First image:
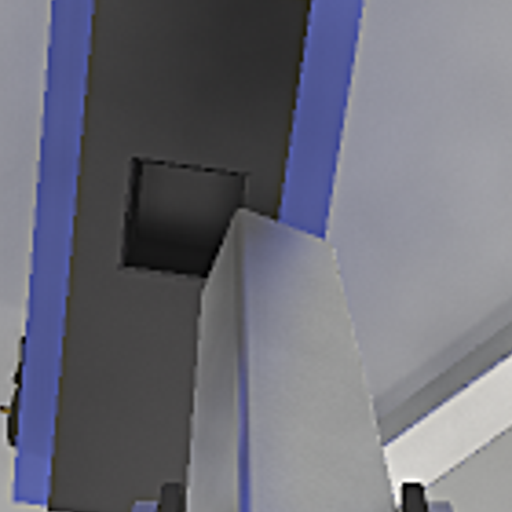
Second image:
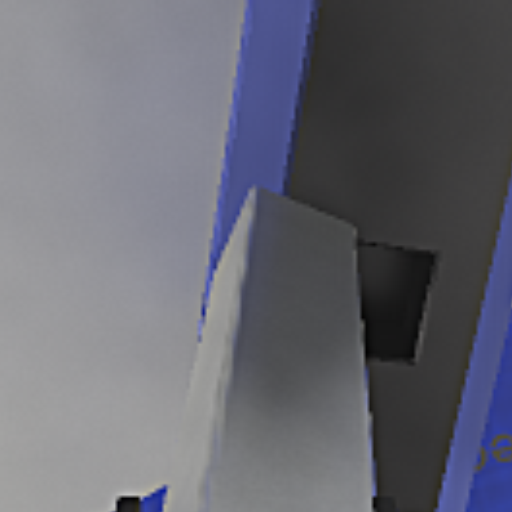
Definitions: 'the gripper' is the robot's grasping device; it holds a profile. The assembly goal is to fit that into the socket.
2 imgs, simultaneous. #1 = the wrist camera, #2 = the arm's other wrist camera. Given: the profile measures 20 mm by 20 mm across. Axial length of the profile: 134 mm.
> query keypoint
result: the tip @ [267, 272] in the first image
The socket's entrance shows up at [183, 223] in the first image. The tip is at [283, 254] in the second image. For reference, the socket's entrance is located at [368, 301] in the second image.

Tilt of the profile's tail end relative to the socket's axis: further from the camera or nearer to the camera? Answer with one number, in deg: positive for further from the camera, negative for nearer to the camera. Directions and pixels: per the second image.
0.2

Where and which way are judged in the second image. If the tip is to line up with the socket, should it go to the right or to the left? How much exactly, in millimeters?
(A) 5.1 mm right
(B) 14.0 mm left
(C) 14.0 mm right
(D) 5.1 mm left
C

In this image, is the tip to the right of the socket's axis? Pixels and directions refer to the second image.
No

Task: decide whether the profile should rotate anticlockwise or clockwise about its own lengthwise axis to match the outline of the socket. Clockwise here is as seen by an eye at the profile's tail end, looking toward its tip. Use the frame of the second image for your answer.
Anticlockwise

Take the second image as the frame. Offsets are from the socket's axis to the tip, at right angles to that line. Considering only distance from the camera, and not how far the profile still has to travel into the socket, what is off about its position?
It is too close to the camera

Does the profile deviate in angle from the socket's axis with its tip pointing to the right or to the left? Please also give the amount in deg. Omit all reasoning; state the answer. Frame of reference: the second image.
Right, 2.4°

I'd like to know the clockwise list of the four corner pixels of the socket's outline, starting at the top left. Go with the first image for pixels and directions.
[134, 161], [245, 177], [231, 282], [123, 267]

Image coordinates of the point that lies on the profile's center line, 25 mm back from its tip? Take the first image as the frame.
[270, 315]

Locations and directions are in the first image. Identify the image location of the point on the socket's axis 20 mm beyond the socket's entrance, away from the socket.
[175, 254]

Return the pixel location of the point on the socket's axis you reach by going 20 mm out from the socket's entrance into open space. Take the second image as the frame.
[377, 339]

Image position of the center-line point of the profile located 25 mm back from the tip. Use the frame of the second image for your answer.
[279, 300]

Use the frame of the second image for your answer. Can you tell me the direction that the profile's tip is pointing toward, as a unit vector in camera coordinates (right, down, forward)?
[0.04, -0.38, 0.92]

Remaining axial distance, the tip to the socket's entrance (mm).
1.0 mm

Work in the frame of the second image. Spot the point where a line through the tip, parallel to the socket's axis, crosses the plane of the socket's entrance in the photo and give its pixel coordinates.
[282, 252]

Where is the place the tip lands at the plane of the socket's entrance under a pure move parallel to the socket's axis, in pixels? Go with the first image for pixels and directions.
[267, 270]

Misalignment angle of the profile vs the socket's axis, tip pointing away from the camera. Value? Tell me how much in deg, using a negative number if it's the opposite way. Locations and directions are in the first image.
1.0

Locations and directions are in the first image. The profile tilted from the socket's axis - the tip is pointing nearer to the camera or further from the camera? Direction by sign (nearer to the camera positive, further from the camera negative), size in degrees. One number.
-1.0

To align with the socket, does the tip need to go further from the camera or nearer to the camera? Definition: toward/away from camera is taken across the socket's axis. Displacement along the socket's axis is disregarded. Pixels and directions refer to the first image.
Nearer

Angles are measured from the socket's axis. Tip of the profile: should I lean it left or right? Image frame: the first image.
Right.

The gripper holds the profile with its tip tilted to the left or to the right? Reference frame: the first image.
The tip is tilted to the left.
